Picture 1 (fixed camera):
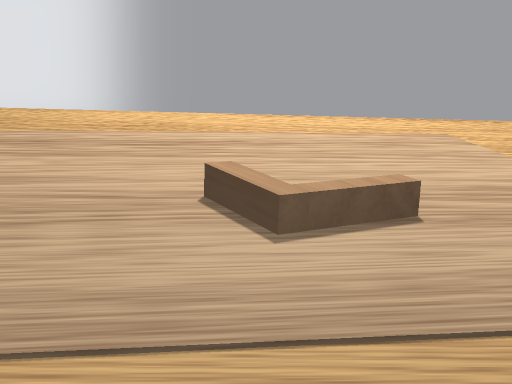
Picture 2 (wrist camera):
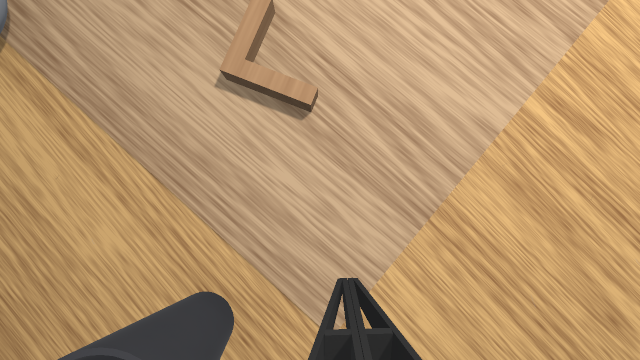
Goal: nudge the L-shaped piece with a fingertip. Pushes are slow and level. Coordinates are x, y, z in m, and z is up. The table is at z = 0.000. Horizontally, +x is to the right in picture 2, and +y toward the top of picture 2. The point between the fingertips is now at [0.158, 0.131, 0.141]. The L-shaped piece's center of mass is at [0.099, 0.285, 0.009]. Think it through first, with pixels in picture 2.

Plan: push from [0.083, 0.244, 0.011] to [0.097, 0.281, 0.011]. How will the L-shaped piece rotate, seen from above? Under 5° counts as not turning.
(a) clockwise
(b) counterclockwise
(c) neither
Center of mass: [262, 61]
Path: [242, 106] to [260, 65]
The line of the push goes through the center of mass.
That leaves almost no lever to turn it.
Answer: c
